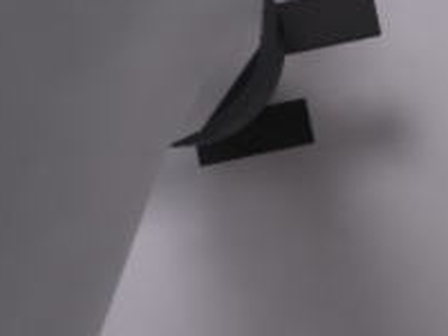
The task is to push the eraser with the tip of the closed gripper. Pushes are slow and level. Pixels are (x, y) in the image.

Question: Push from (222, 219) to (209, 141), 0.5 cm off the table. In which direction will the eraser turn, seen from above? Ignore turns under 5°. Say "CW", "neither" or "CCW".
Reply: CW
